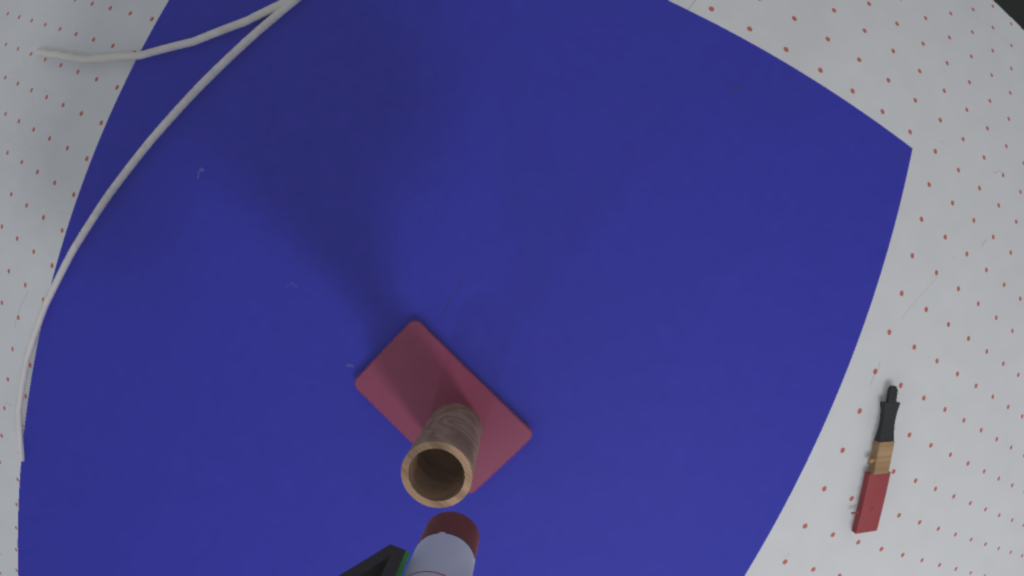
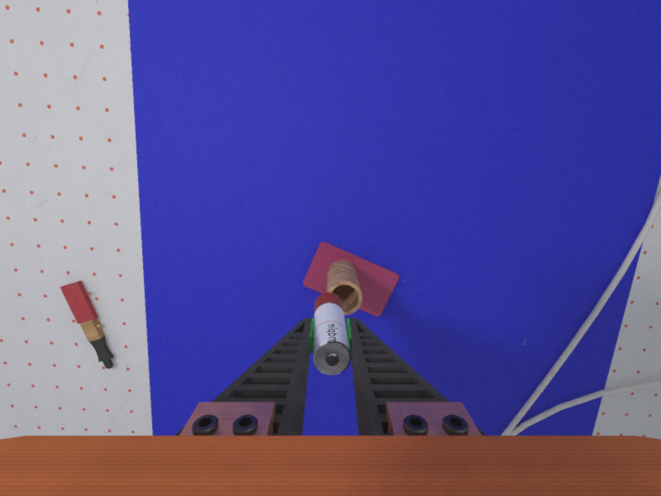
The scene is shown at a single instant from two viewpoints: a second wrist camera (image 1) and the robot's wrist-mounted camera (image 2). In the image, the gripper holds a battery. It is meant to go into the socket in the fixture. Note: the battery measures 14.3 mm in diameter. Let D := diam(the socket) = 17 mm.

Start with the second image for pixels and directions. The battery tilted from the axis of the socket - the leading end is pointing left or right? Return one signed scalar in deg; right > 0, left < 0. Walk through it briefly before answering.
Leading end at [328, 304]
50 mm back along its center line: [332, 358]
If it were straight, that would be at [327, 355]
The difference has a component of 4.6 px right
At about 2.69 px/mm, that's 4.6 / 2.69 = 1.7 mm
Its tail end leans asin(1.7 / 50) = 2° that way, so its leading end points left
Answer: -2
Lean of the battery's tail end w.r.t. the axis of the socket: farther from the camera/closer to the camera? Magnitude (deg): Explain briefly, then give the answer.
If it were straight, the battery would be seen about 22° from end-on
It's seen about 23° from end-on
Its tail end leans 23 - 22 = 1° farther from the camera, so its leading end points closer to the camera
Answer: Farther, 1 deg
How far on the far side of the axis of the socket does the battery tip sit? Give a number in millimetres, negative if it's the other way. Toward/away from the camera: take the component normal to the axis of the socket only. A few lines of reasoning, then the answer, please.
The second image: leading end at [328, 304], socket at [344, 298]
The first image: leading end at [452, 535], socket at [436, 475]
Let g be the gap along the axis, d the offset away from the second image's camera, and s the offset to the right in the second image
s ≈ -9.2 mm
In the second image it looks 2.4 mm out along the axis: 0.35 g + 0.93 d + 0.06 s = 2.4
In the first image it looks 13.5 mm out along the axis: 0.37 g - 0.93 d + 0.07 s = 13.5
Solving: g = 23.7 mm, d = -5.8 mm
Answer: -5.8
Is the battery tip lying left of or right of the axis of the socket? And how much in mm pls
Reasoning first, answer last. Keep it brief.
Leading end at [328, 304], socket at [344, 298]
Gap along the axis ≈ 23.7 mm
Pushed straight in, it lands at [328, 289]
Its miss has a component of 15.3 px left
Scale that way ≈ 1.67 px/mm
Offset = 15.3 / 1.67 = 9.2 mm
Answer: Left, 9.2 mm
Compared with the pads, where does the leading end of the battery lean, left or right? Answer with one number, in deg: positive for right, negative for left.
-2
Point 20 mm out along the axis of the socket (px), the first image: [426, 500]
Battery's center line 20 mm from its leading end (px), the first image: [440, 570]
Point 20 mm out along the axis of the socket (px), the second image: [345, 311]
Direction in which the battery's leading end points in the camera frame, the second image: [-0.04, -0.23, 0.97]
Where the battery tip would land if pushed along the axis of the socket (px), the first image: [460, 501]
